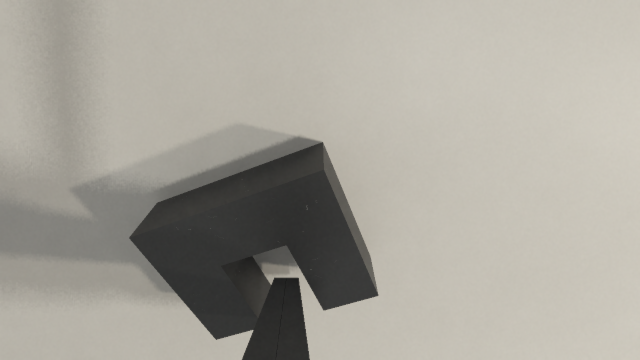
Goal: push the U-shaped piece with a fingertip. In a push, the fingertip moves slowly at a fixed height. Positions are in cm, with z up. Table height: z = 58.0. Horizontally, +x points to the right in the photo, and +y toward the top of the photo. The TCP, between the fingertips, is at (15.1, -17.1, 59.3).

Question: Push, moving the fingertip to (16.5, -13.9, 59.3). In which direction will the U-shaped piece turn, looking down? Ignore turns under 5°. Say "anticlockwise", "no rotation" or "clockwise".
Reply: anticlockwise
